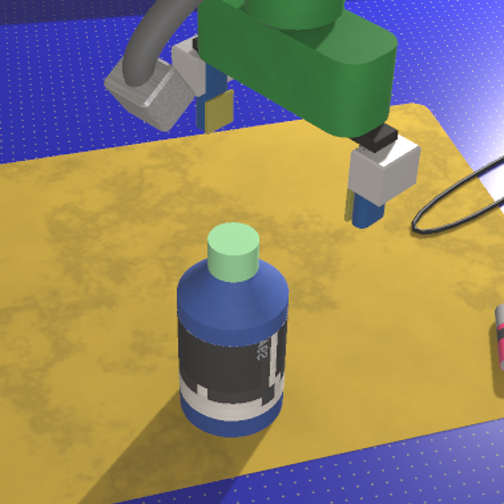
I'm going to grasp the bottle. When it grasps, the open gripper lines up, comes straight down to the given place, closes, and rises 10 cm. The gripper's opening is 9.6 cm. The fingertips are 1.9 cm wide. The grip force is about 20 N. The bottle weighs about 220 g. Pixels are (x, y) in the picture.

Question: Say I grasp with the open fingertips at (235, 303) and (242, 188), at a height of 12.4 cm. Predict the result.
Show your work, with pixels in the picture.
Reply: Way in: clear.
The fingers overlap it by 0.3 cm from their tips.
Width at the pads: 2.7 cm
Once gripped, the pads press on it head-on.
Weight: about 220 g
Center of mass: (232, 337), 0.3 cm horizontally from the middle of where it's gripped
The pads can hold that.
Answer: It's held firmly, and lifts cleanly.
